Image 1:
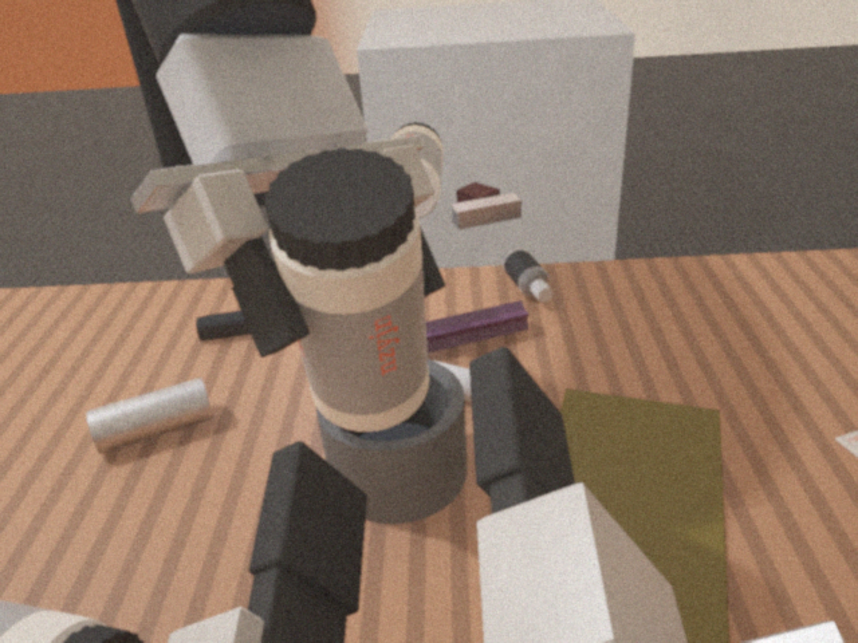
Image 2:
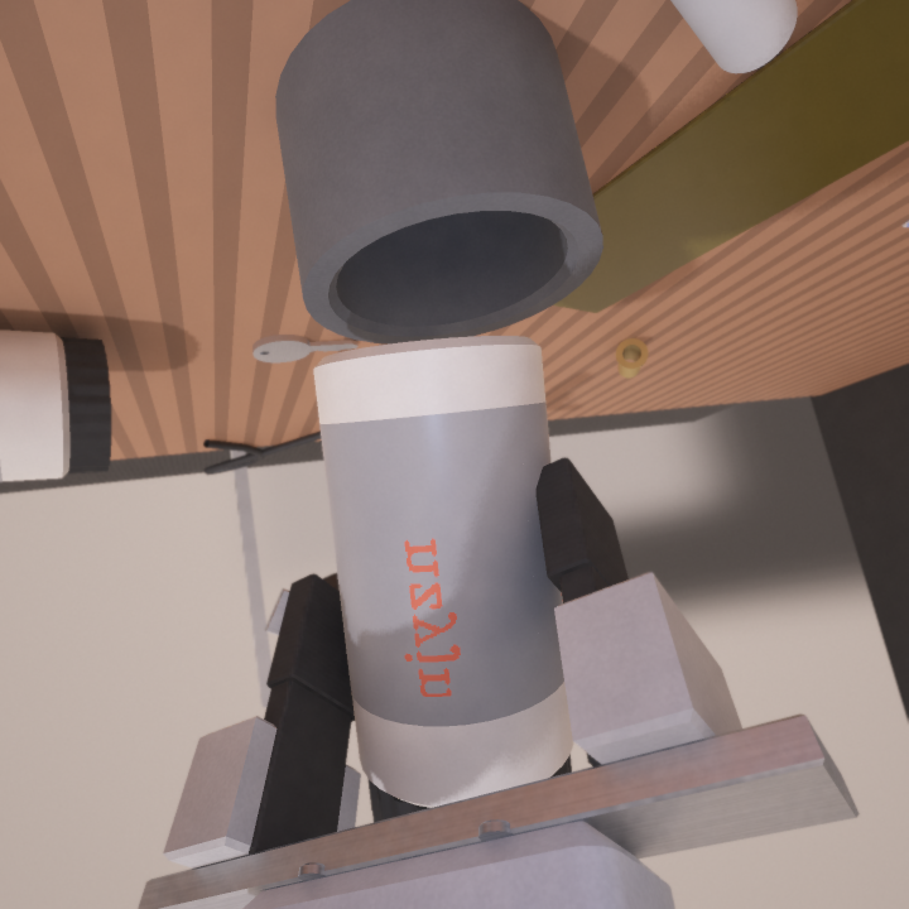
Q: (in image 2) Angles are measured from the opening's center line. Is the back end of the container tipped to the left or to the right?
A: left
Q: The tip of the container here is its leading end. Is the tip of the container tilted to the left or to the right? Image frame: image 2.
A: The tip is tilted to the right.
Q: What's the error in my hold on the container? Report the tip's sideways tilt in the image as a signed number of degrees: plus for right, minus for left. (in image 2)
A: 5°
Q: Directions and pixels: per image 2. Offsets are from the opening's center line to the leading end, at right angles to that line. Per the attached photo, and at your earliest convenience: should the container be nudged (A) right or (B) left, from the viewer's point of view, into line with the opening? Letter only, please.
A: A
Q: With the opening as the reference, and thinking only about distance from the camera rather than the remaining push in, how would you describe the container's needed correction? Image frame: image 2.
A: Closer to the camera
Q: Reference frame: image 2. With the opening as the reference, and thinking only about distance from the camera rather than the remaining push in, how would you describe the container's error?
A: Further from the camera than the target
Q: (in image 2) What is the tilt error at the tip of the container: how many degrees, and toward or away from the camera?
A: 15° toward the camera
